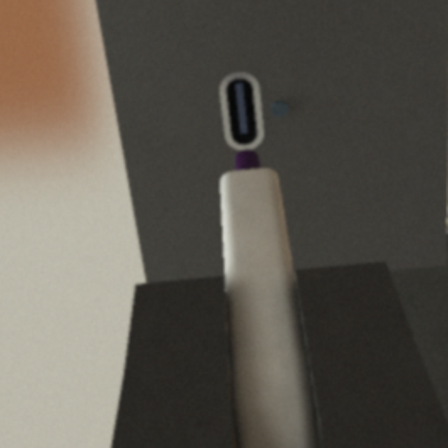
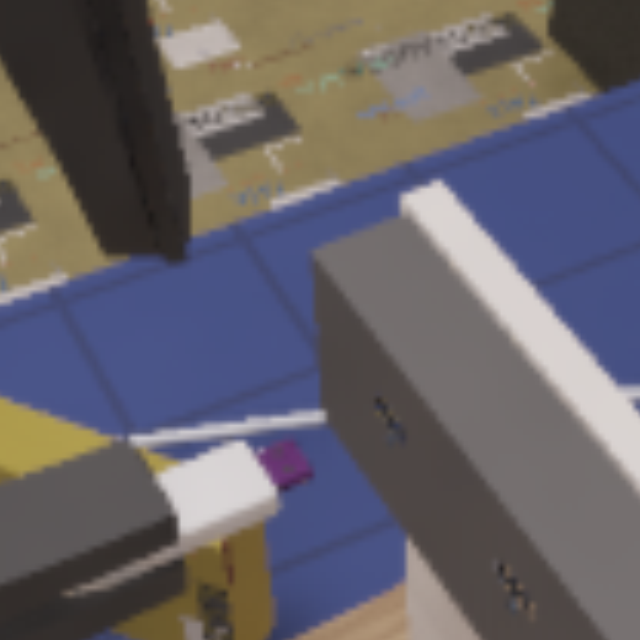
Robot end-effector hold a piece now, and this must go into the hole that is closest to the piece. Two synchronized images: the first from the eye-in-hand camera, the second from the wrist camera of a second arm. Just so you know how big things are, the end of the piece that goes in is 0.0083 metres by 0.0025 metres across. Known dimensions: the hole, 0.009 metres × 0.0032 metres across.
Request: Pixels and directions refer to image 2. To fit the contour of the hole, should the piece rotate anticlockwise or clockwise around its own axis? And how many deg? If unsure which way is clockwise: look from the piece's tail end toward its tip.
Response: 0 degrees
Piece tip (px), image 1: [249, 182]
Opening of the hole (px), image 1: [241, 112]
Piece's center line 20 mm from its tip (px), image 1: [264, 317]
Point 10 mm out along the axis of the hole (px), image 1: [246, 156]
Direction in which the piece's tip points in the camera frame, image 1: [0.02, -0.45, 0.89]
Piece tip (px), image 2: [302, 457]
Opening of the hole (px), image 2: [390, 419]
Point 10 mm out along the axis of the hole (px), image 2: [333, 444]
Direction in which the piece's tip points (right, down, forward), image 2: [0.87, -0.38, 0.32]
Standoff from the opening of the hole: 15 mm
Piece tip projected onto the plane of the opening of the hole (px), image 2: [390, 419]
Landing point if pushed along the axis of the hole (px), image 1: [241, 112]
